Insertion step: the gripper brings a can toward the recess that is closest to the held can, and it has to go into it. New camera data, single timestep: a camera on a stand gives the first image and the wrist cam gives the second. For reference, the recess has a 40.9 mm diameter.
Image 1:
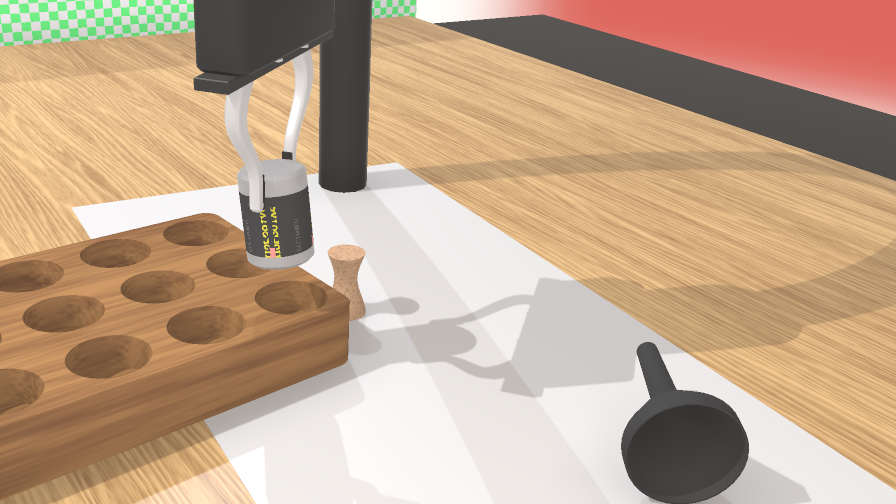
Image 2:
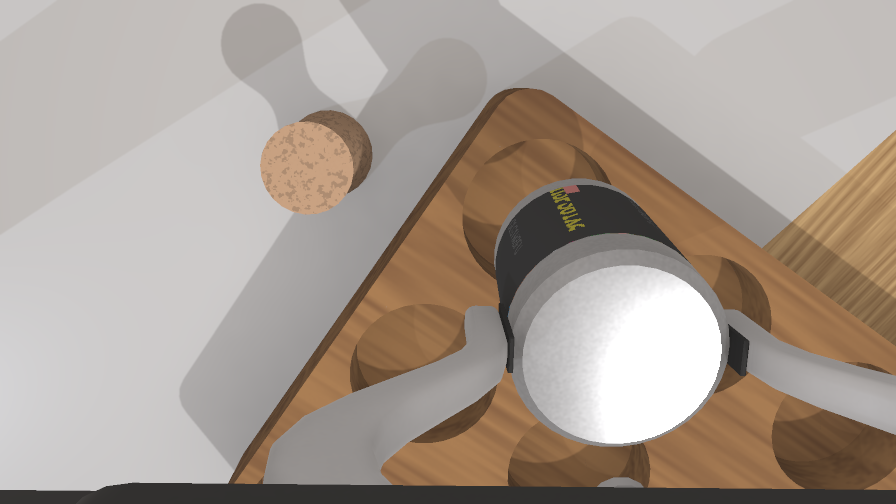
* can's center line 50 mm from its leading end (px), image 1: (271, 171)
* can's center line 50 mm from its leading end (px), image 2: (618, 352)
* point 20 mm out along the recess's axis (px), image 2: (551, 231)
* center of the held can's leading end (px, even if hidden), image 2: (573, 254)
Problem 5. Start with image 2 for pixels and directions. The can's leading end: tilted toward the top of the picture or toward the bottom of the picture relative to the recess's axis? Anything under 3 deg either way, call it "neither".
up
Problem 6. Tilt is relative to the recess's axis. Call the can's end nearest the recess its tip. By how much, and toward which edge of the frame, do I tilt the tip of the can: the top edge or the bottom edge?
7° toward the bottom edge
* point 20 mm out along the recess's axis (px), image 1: (291, 265)
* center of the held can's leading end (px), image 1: (281, 258)
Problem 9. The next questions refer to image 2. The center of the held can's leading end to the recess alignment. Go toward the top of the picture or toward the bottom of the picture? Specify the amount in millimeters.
up, 4.2 mm
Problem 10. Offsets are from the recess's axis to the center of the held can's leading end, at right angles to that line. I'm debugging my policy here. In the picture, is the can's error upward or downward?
Downward
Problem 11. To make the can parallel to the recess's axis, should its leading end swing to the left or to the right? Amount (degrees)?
left, 1 deg
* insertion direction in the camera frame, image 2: [-0.02, -0.22, 0.98]
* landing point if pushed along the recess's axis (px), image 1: (281, 299)
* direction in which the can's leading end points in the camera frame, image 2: [0.01, -0.33, 0.94]
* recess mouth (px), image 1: (291, 297)
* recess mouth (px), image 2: (539, 217)
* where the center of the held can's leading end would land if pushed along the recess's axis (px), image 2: (555, 232)
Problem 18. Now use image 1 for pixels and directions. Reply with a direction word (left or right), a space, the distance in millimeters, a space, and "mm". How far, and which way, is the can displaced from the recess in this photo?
left 5.4 mm
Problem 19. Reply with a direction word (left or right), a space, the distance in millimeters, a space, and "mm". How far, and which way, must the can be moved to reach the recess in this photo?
right 5.4 mm
